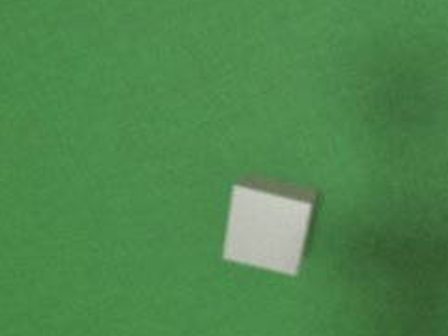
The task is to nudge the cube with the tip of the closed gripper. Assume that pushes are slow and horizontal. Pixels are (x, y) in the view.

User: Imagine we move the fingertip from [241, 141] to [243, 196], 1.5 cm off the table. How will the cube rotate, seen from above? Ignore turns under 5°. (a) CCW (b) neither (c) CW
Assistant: a
